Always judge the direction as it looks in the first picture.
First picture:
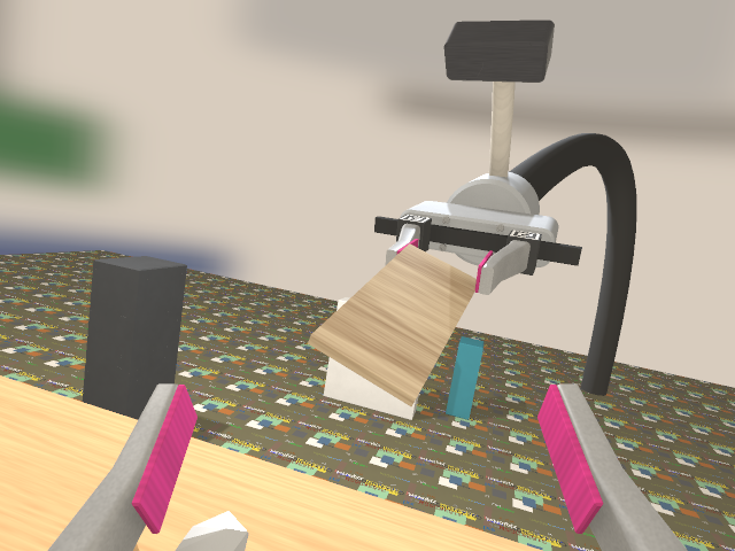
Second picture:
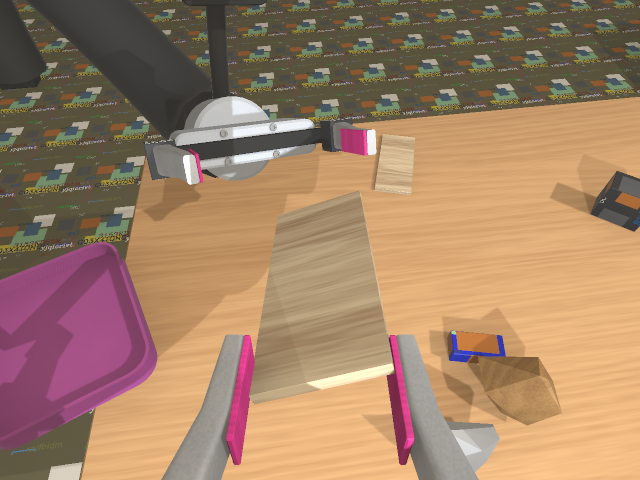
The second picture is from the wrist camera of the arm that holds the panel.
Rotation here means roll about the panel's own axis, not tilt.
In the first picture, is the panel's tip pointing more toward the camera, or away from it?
Toward
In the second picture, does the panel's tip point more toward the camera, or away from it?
Away
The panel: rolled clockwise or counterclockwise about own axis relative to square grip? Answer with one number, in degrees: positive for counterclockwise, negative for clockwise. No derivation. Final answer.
-19.2
